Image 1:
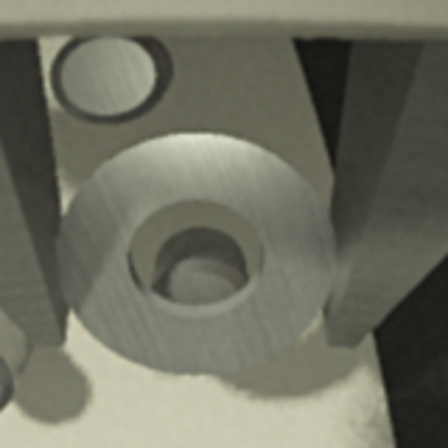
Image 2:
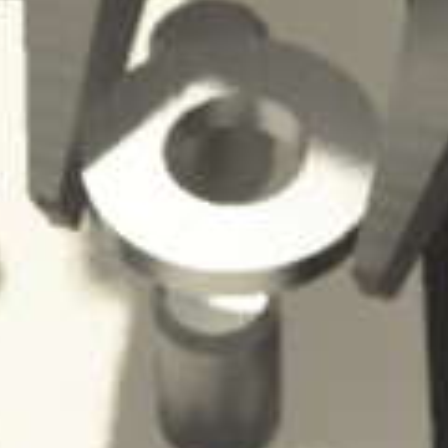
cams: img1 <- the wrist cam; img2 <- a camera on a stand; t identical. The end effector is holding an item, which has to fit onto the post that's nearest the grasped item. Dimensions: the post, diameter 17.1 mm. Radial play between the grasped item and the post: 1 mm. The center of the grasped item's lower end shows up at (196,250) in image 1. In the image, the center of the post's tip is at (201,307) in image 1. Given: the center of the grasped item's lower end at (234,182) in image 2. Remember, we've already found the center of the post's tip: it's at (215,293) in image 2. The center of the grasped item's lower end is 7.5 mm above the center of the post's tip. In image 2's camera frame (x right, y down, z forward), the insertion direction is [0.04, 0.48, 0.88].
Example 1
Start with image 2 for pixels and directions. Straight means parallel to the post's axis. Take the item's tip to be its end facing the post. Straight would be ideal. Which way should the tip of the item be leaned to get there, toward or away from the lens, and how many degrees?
Away from the lens, 2°
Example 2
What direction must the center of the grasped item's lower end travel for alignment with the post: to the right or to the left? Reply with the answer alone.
left
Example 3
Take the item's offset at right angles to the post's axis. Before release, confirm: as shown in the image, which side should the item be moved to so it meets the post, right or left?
Left
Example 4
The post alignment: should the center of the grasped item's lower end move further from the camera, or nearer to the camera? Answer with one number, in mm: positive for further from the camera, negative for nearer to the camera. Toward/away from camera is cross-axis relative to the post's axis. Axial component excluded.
-12.1
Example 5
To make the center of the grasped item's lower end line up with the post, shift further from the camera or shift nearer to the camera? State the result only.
nearer
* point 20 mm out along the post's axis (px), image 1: (201,349)
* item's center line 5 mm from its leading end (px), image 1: (195,257)
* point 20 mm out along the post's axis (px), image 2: (211,196)
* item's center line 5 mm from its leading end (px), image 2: (234,156)
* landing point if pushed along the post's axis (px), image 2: (235,218)
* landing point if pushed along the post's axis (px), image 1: (196,239)
